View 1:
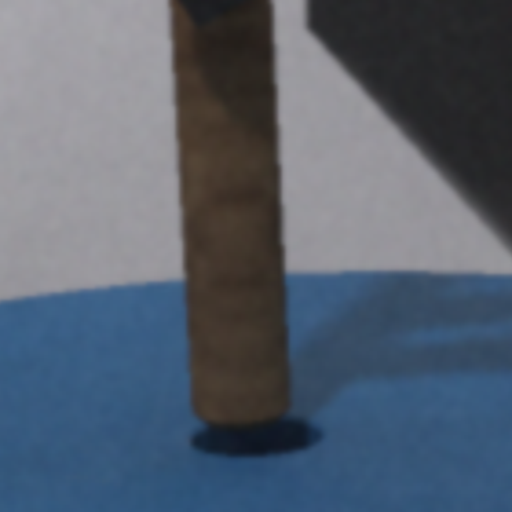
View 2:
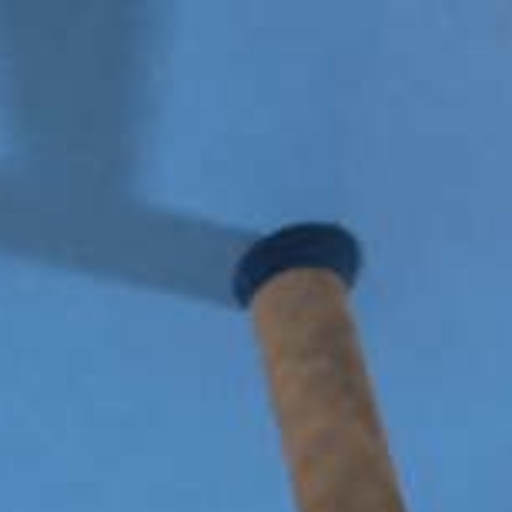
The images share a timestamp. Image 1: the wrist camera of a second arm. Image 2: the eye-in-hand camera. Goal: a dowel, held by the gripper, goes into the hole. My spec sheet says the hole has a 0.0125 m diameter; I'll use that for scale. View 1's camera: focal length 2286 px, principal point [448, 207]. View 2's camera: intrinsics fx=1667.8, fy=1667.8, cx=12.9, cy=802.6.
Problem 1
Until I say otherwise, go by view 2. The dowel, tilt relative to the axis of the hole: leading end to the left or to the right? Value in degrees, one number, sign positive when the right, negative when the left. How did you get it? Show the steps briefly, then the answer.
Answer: Leading end at [294, 293]
20 mm back along its center line: [336, 455]
If it were straight, that would be at [336, 454]
The difference has a component of 0.5 px to the left
At about 11.01 px/mm, that's 0.5 / 11.01 = 0.0 mm
Its tail end leans asin(0.0 / 20) = 0° that way
Answer: 0
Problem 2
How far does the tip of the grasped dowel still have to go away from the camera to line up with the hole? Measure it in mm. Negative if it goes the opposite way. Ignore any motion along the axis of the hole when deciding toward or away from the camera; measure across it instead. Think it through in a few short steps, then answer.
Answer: View 2: leading end at [294, 293], hole at [297, 273]
View 1: leading end at [242, 420], hole at [256, 435]
Let g be the gap along the axis, d the offset away from view 2's camera, and s the offset to the right in view 2
s ≈ -0.8 mm
In view 2 it looks 1.7 mm out along the axis: 0.75 g + 0.67 d = 1.7
In view 1 it looks 1.4 mm out along the axis: 0.95 g - 0.11 d - 0.28 s = 1.4
Solving: g = 1.4 mm, d = 1.0 mm
Answer: -1.0
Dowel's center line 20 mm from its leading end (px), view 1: [231, 214]
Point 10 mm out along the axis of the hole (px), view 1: [252, 333]
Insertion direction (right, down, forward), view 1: [0.02, 0.98, 0.21]
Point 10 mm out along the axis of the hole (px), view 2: [318, 351]
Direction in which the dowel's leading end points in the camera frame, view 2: [-0.12, -0.89, 0.44]
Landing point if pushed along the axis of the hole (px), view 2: [291, 283]
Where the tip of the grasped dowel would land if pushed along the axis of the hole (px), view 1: [242, 434]
